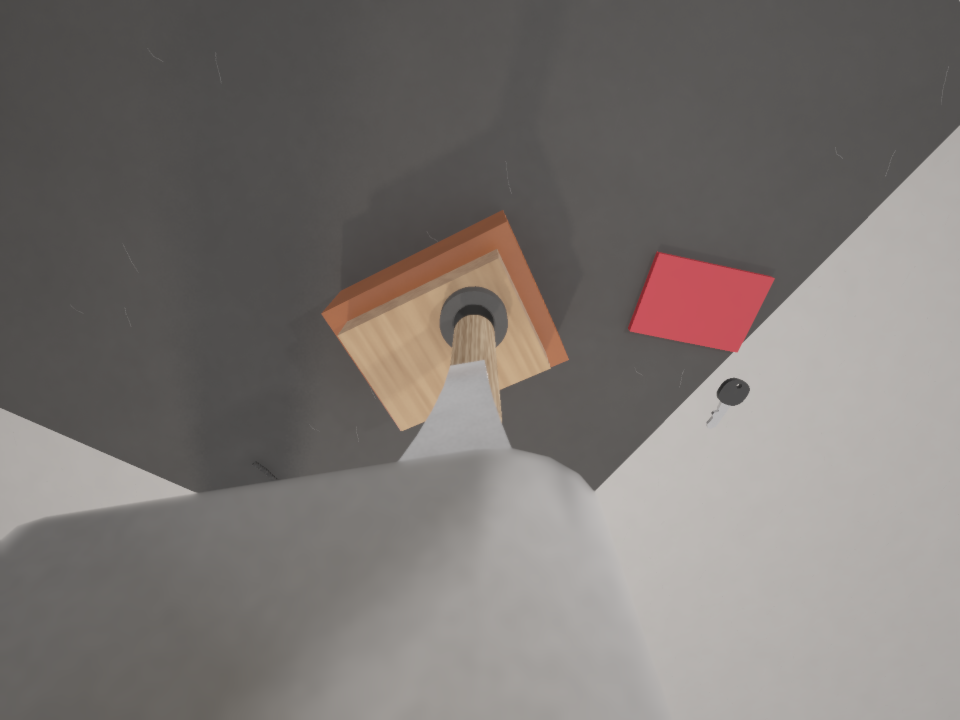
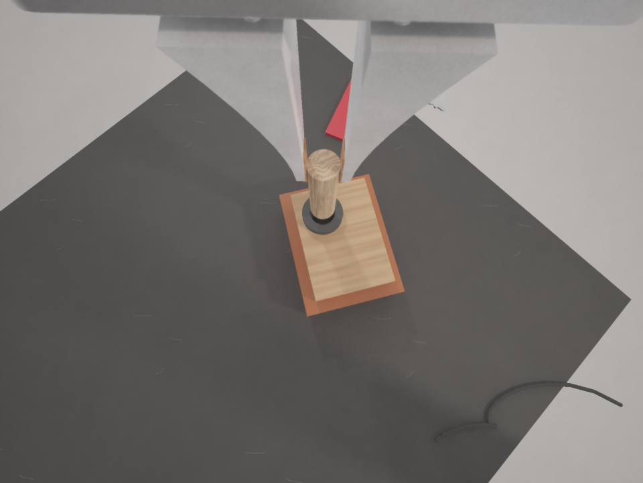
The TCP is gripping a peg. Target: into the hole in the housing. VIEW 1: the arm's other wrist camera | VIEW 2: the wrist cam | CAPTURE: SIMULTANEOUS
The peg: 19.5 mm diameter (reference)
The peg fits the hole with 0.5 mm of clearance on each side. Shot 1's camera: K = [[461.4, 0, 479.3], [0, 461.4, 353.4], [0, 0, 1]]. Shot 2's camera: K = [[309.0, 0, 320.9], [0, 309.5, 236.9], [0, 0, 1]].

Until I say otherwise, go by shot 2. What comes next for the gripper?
It's lined up and straight, so guide it straight in.
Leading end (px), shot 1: (474, 333)
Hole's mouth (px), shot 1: (473, 324)
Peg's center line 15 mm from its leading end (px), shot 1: (473, 346)
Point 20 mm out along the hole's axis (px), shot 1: (473, 340)
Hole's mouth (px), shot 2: (322, 212)
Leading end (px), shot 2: (322, 207)
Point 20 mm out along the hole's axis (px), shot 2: (322, 204)
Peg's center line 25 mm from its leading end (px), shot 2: (322, 196)
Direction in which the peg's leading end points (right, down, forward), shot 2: [0.00, 0.22, 0.97]
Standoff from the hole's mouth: 12.4 mm
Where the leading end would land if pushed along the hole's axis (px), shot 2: (322, 212)
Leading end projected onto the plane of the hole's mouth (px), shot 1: (474, 324)
